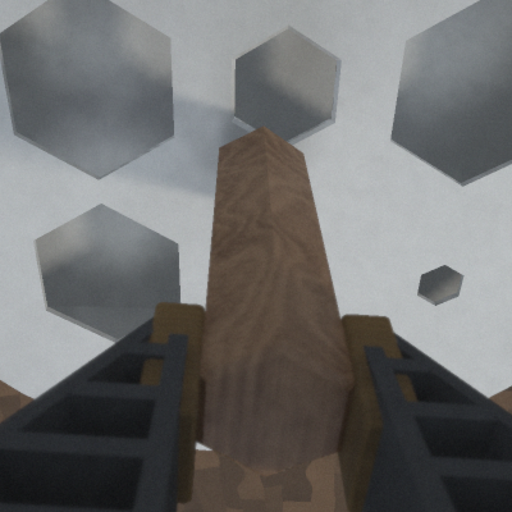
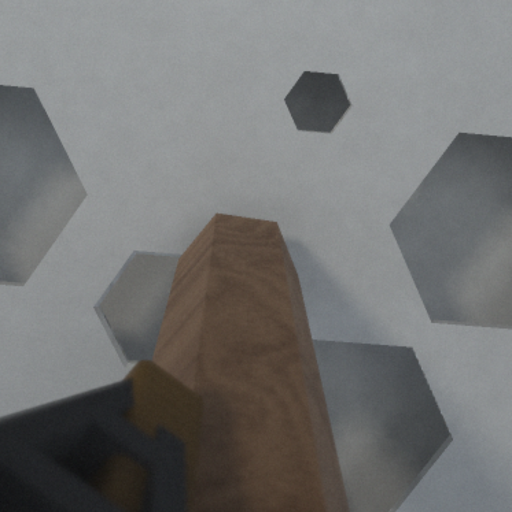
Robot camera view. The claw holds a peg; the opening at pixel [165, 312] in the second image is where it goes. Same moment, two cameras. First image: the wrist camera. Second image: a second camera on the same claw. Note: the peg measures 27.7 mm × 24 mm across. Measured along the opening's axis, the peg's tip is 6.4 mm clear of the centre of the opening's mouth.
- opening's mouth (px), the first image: (284, 91)
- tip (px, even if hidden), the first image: (259, 172)
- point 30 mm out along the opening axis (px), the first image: (289, 129)
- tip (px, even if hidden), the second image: (238, 265)
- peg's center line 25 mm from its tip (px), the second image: (238, 307)
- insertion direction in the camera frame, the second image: [-0.04, -0.16, 0.99]
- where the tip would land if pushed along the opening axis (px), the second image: (237, 257)
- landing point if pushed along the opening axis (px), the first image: (259, 163)

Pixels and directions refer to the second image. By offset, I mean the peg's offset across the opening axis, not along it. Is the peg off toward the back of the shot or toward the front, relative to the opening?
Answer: Toward the front

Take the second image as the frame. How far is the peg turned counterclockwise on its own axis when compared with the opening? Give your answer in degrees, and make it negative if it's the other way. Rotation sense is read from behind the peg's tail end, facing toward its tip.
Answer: -3

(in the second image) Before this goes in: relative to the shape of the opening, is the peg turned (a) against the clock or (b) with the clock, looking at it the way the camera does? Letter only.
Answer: b

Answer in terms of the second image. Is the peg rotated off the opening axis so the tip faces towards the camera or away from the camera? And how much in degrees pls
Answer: towards, 2°

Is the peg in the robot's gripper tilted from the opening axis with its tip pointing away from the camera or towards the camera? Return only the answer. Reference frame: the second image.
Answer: towards

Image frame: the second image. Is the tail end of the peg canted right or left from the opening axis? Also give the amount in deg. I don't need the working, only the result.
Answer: left, 2°
